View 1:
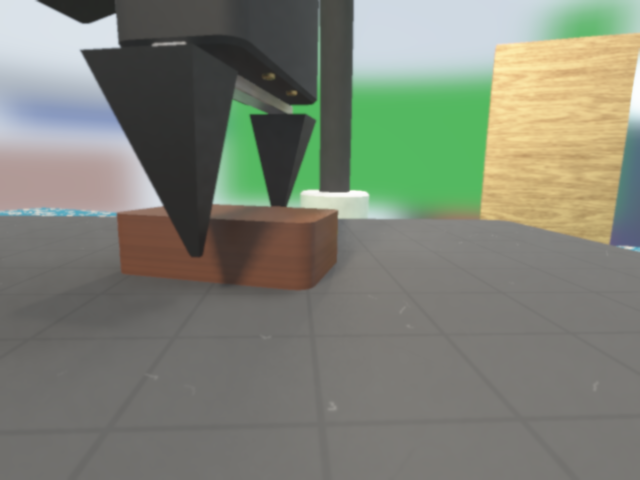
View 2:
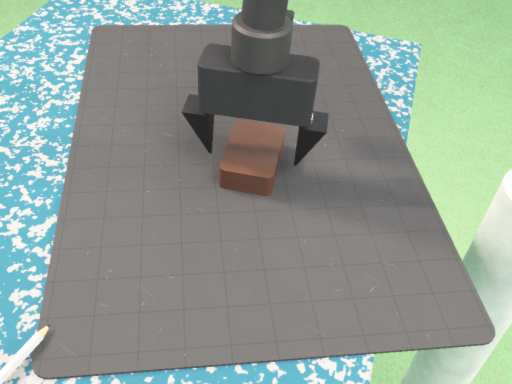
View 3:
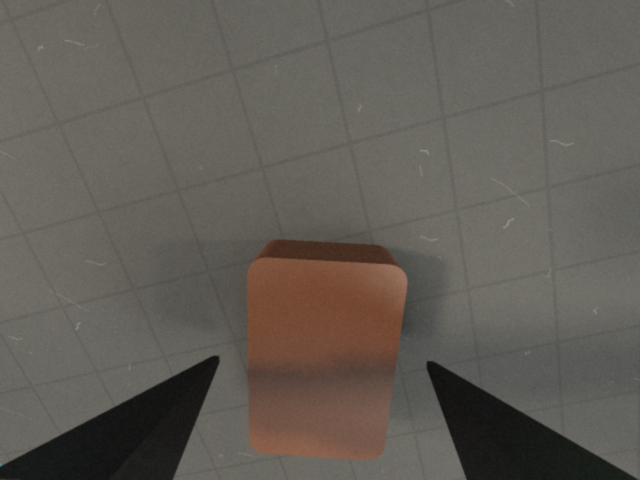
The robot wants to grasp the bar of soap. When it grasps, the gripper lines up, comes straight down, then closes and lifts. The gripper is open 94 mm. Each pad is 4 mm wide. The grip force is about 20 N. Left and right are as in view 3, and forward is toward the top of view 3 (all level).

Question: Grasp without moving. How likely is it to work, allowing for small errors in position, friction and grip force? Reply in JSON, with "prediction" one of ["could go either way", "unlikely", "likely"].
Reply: {"prediction": "likely"}
